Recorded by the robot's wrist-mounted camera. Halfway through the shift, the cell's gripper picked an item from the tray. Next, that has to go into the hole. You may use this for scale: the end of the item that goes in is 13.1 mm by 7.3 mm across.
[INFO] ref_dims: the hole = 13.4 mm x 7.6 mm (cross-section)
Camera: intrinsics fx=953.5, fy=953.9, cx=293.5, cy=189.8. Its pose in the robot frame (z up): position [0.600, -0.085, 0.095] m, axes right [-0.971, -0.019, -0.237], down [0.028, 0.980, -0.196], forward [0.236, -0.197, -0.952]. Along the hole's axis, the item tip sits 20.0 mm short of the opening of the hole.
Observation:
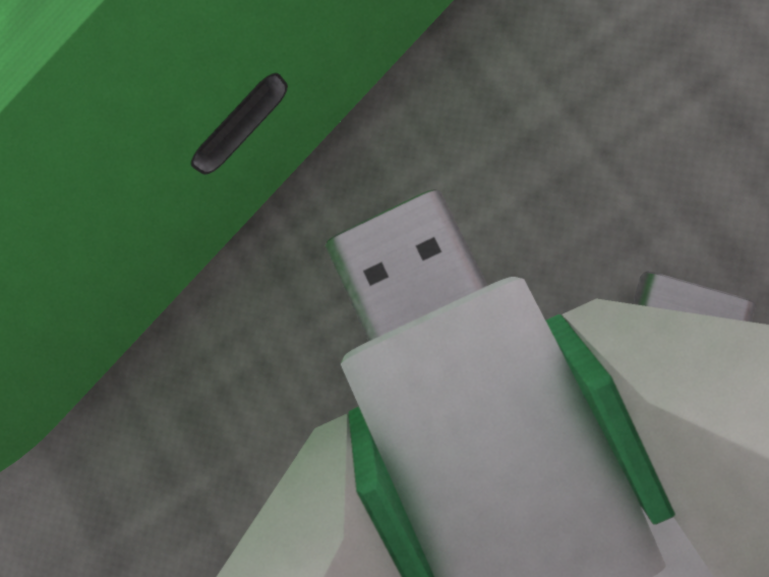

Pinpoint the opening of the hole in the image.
[240, 124]
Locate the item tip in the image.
[383, 220]
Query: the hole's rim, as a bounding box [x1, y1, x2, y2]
[188, 70, 288, 175]
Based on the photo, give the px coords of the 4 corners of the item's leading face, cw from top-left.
[320, 241], [438, 184], [442, 200], [333, 252]
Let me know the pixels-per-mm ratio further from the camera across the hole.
3.5
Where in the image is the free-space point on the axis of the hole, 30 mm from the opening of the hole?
[436, 308]
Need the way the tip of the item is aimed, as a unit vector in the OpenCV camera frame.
[-0.39, -0.87, 0.29]
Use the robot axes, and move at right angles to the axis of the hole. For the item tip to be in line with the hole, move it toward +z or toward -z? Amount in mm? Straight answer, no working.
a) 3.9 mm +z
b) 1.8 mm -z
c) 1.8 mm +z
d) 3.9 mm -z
b
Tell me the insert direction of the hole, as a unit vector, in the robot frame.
[0.73, -0.69, 0.00]
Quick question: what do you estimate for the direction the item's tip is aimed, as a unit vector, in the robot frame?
[0.43, -0.90, -0.01]
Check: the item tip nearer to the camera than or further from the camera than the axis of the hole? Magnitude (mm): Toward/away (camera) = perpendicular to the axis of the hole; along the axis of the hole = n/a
1.8 mm nearer
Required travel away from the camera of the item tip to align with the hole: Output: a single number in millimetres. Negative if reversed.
1.8
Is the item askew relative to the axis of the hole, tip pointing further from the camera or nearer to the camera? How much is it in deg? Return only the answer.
1° further
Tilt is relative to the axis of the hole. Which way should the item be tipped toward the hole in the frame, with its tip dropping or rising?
dropping
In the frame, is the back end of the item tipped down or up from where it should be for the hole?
down
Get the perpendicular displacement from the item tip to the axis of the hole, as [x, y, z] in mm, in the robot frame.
[2.1, 2.2, -1.8]
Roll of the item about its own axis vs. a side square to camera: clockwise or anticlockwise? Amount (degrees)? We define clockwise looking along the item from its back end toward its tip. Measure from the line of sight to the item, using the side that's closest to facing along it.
2° anticlockwise
